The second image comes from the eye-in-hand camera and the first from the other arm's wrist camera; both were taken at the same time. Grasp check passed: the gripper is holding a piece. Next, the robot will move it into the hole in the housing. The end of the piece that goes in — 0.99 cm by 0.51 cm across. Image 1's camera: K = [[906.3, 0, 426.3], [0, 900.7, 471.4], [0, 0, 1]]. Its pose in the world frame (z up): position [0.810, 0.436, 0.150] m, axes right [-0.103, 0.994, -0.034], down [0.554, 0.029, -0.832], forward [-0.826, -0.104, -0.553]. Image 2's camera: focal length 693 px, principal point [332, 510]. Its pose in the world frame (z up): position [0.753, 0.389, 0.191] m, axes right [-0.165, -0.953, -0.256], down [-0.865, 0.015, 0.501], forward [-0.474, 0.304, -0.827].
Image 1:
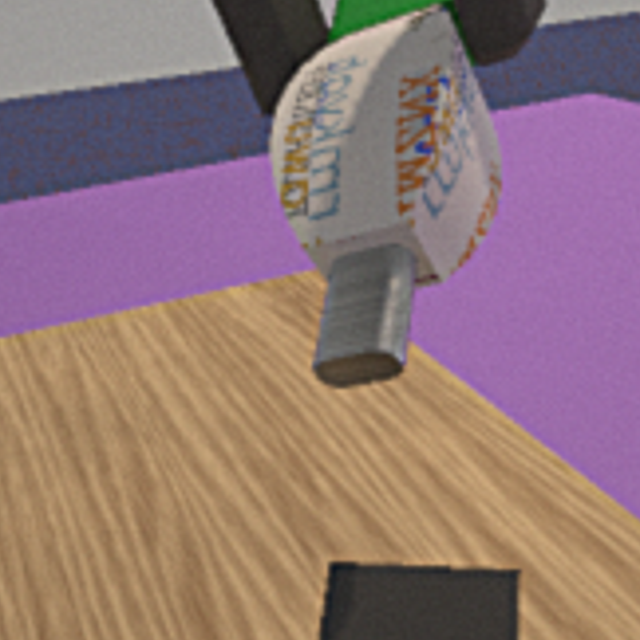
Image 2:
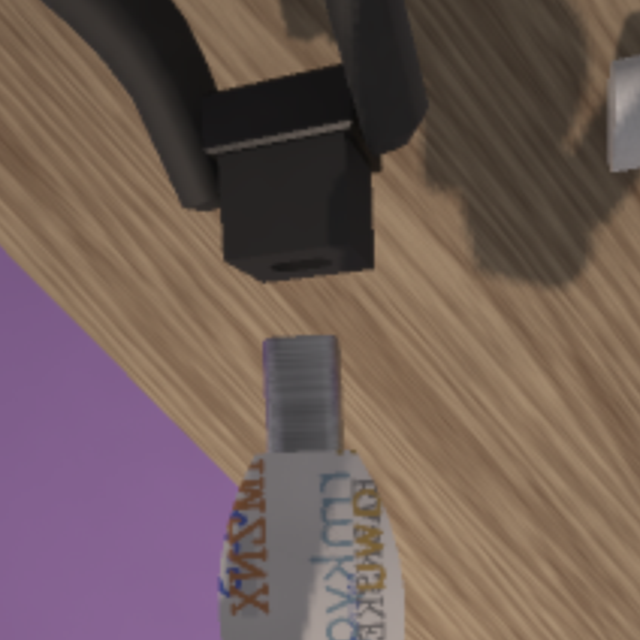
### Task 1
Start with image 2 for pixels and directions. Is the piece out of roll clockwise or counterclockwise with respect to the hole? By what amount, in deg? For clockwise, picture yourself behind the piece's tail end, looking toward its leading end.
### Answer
Clockwise, 19°
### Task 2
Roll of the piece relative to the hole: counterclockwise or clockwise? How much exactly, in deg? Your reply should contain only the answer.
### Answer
Clockwise, 19°
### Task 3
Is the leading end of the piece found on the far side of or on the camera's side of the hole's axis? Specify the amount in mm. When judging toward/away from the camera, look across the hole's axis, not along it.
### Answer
Camera's side, 21.8 mm
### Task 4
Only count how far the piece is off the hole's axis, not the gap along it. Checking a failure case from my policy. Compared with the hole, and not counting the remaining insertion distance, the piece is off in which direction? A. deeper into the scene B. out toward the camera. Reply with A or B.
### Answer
B
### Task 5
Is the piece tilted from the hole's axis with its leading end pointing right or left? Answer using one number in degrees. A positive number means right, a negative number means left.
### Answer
0
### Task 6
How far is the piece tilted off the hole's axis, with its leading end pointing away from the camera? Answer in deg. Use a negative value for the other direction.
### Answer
0
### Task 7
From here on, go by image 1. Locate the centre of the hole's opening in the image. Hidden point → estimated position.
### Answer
[428, 594]
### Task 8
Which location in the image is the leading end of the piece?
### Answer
[358, 370]
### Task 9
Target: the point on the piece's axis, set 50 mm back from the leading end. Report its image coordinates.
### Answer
[403, 64]
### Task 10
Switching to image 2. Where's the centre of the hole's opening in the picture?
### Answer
[301, 265]
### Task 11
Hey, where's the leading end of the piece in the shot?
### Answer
[300, 338]
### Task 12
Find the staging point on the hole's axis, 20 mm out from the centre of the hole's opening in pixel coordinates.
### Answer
[307, 394]
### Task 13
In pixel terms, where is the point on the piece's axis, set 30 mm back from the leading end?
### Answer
[312, 572]
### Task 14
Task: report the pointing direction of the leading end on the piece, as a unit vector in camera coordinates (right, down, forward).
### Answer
[-0.04, -1.00, -0.09]
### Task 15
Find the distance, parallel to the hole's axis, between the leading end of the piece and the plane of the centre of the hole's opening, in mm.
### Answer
15.0 mm
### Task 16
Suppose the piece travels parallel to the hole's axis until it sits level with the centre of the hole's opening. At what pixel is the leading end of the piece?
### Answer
[295, 217]
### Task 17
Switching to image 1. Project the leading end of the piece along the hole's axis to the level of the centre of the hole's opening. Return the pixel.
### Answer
[338, 500]
